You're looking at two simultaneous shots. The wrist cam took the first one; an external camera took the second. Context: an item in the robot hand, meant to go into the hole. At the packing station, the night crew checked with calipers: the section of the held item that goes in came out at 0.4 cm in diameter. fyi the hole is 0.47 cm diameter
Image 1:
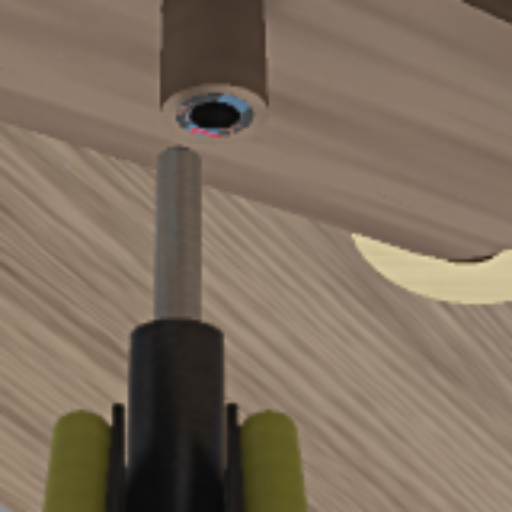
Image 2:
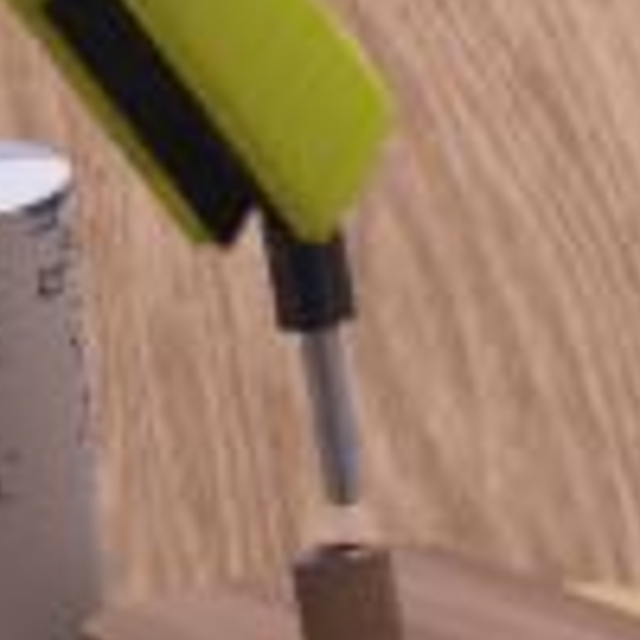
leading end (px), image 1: x=178, y=154
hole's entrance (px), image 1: x=214, y=115
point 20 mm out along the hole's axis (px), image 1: x=217, y=312
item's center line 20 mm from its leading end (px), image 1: x=176, y=360
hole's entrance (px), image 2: x=338, y=549
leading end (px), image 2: x=346, y=502
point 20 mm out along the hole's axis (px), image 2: x=304, y=351
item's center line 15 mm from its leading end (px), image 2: x=322, y=352
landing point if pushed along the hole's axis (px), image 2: x=355, y=552
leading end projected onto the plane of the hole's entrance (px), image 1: x=178, y=107

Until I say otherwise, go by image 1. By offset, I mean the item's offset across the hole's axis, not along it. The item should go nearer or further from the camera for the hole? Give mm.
Further, 1 mm.

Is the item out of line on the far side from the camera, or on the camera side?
On the camera side, 1 mm.

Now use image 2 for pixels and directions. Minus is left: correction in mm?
-2 mm

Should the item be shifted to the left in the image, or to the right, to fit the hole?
It should be shifted to the left.
